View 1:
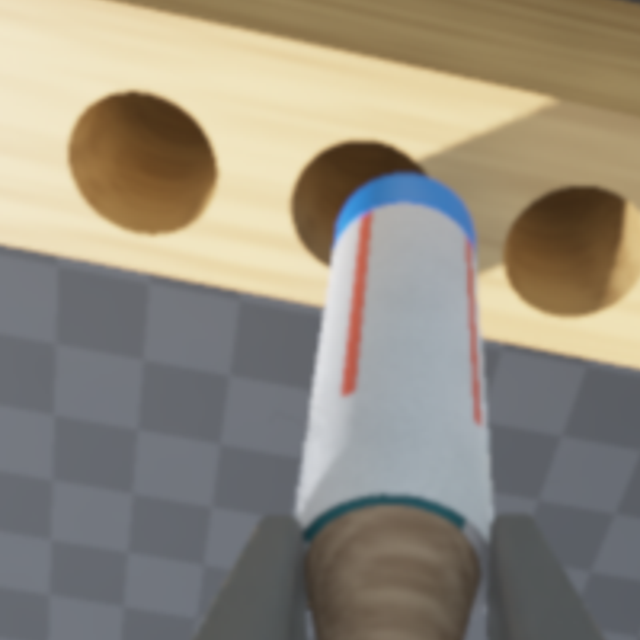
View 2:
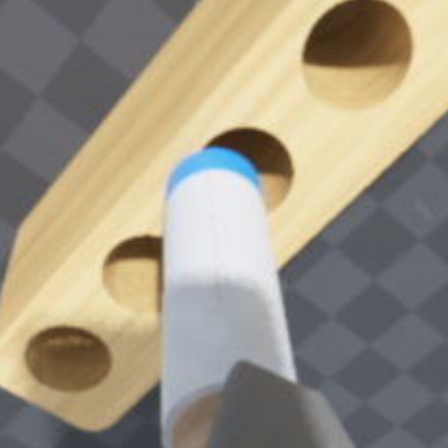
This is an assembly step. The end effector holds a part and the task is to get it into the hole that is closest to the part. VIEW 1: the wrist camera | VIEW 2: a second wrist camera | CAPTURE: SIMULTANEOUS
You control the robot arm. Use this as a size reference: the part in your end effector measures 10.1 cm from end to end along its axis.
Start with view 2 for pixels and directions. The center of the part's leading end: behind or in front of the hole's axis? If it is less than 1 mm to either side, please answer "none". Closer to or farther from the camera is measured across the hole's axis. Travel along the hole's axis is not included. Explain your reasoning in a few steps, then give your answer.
View 2: leading end at (212, 192), hole at (243, 176)
View 1: leading end at (405, 237), hole at (363, 211)
Let g be the gap along the axis, d the offset away from view 2's camera, and s the offset to the right in view 2
s ≈ -6.3 mm
In view 2 it looks 2.0 mm out along the axis: 0.45 g + 0.89 d + 0.04 s = 2.0
In view 1 it looks 2.8 mm out along the axis: 0.41 g - 0.62 d - 0.67 s = 2.8
Solving: g = 0.2 mm, d = 2.4 mm
Answer: behind
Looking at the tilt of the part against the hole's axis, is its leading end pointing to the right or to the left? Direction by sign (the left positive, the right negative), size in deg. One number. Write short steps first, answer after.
Leading end at (212, 192)
50 mm back along its center line: (225, 349)
If it were straight, that would be at (227, 351)
The difference has a component of 0.8 px to the left
At about 6.72 px/mm, that's 0.8 / 6.72 = 0.1 mm
Its rear end leans asin(0.1 / 50) = 0° that way
Answer: 0
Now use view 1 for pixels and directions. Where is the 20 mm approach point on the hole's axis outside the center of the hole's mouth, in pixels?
(356, 280)
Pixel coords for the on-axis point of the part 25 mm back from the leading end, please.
(401, 330)
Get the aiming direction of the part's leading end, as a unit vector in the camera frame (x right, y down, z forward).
[0.03, -0.63, 0.78]
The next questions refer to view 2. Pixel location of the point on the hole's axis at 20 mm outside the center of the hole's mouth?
(251, 228)
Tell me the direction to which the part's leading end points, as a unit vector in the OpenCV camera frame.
[-0.05, -0.66, 0.75]
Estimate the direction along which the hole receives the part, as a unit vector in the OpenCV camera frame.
[-0.06, -0.67, 0.74]
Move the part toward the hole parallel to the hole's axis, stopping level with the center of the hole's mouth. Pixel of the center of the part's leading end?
(212, 191)
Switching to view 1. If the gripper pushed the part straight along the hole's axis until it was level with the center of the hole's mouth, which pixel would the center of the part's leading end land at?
(405, 236)
